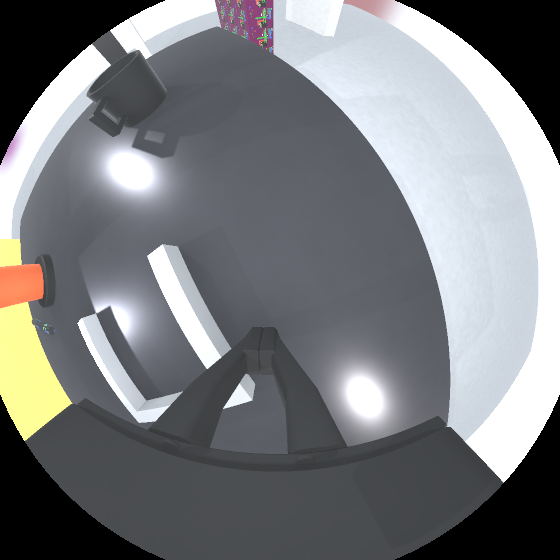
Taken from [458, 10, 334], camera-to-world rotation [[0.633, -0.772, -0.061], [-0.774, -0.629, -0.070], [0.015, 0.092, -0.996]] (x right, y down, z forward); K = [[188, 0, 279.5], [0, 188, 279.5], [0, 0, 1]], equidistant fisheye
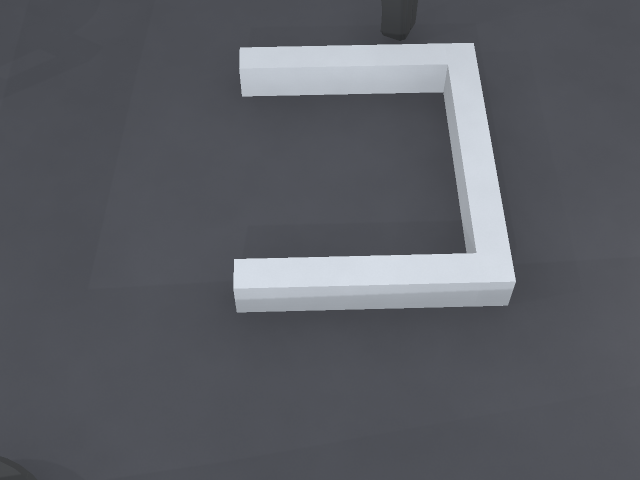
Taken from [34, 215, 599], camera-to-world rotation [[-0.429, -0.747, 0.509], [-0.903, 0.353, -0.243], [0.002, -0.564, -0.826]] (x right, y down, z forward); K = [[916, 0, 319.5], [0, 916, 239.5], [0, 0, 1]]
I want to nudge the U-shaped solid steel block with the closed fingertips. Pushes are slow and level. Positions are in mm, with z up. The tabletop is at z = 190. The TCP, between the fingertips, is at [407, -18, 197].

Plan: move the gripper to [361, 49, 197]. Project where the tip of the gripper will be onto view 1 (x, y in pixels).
[170, 323]

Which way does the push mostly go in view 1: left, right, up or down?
left

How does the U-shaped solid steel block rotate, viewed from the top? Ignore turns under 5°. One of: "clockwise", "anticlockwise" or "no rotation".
anticlockwise
